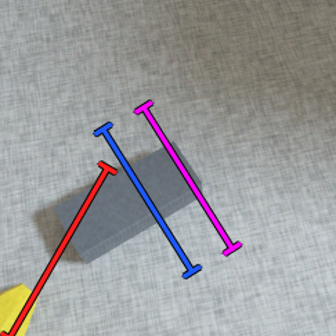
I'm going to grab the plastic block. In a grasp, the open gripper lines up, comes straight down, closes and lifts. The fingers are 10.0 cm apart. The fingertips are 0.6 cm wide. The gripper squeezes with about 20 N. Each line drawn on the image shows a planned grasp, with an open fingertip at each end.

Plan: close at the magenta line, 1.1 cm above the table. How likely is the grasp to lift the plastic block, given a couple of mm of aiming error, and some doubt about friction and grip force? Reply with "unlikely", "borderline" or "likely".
likely
